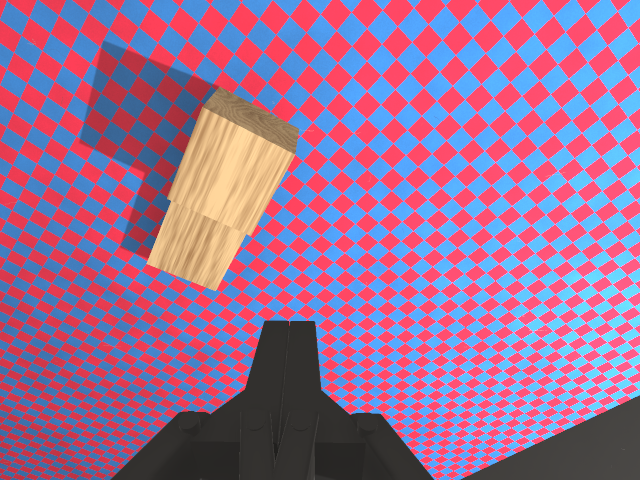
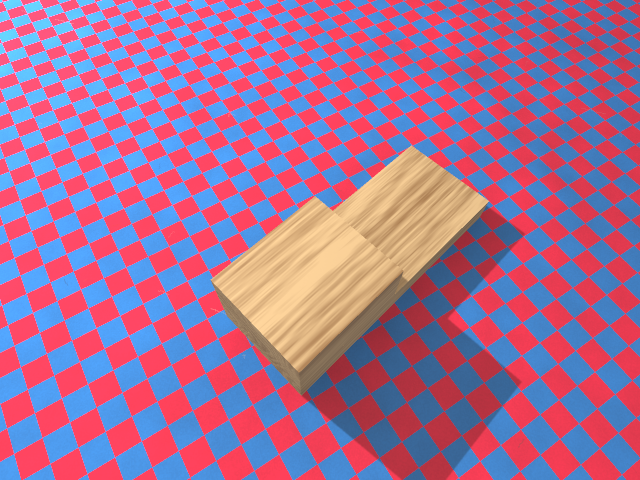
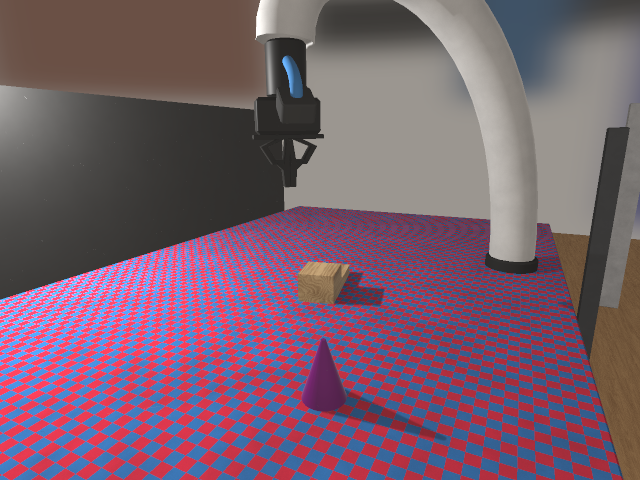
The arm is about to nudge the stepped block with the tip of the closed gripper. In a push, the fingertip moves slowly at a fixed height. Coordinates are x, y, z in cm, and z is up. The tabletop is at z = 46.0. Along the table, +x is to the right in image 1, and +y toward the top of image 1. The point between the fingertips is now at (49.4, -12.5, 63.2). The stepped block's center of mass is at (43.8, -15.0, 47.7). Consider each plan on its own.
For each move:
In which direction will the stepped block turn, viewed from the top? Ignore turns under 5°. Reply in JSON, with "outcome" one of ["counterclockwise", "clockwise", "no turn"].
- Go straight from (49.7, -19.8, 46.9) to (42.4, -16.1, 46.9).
{"outcome": "clockwise"}
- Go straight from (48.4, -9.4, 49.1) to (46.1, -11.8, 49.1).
{"outcome": "no turn"}
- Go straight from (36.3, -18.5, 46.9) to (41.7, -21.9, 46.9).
{"outcome": "counterclockwise"}
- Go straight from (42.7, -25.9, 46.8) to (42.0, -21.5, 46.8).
{"outcome": "clockwise"}
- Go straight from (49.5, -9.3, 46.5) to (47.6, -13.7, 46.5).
{"outcome": "clockwise"}
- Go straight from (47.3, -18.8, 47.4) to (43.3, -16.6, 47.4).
{"outcome": "clockwise"}
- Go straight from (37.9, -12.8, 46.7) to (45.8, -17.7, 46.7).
{"outcome": "counterclockwise"}
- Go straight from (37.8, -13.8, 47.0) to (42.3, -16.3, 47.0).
{"outcome": "counterclockwise"}
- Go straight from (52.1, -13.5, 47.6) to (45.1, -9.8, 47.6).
{"outcome": "counterclockwise"}
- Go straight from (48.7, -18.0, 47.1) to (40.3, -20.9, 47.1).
{"outcome": "clockwise"}
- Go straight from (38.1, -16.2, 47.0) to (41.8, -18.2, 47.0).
{"outcome": "counterclockwise"}
